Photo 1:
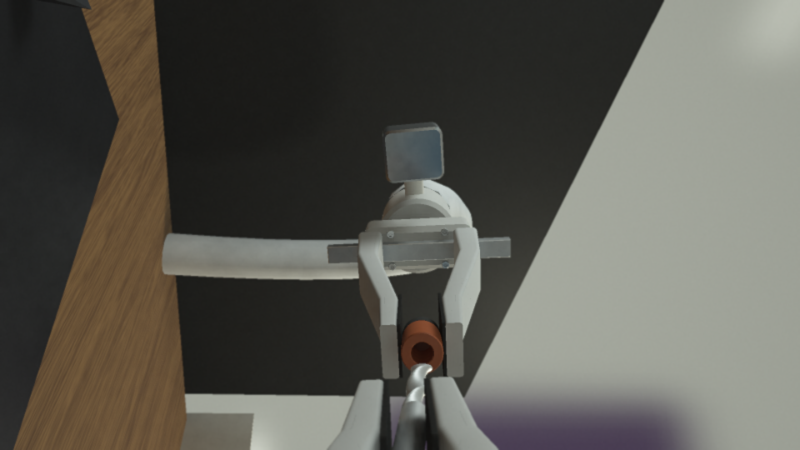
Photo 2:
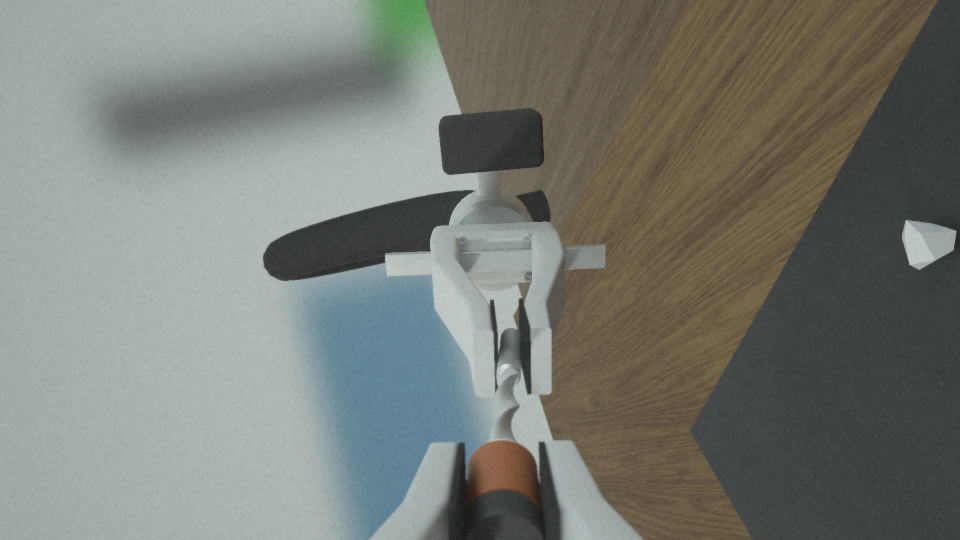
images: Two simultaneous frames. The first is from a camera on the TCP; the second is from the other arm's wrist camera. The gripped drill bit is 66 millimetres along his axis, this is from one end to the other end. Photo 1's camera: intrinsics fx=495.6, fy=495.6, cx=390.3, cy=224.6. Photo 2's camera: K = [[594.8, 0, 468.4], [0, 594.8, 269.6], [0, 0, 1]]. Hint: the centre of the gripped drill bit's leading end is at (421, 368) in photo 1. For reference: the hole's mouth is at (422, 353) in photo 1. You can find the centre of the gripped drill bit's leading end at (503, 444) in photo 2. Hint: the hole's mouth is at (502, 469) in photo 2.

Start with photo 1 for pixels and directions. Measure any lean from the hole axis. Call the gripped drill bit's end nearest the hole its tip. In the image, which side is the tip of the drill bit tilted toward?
Right
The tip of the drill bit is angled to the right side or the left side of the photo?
It is angled to the right side.
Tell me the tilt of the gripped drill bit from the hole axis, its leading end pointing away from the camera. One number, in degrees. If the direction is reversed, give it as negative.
1
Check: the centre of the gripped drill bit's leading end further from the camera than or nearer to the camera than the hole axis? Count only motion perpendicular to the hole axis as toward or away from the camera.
further
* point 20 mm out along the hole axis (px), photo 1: (422, 372)
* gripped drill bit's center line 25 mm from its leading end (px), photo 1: (417, 397)
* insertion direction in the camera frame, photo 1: [0.05, -0.06, 1.00]
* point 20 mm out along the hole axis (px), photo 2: (501, 423)
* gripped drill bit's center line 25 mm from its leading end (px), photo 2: (507, 394)
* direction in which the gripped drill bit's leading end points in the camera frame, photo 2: [-0.10, 0.29, -0.95]
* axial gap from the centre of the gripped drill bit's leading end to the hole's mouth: 12.0 mm
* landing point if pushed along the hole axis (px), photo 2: (504, 474)
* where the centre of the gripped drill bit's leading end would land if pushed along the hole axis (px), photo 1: (421, 357)
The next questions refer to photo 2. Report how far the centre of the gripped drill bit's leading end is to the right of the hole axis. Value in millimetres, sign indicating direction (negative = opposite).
0.4
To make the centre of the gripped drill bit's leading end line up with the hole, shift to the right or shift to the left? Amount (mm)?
0.4 mm left
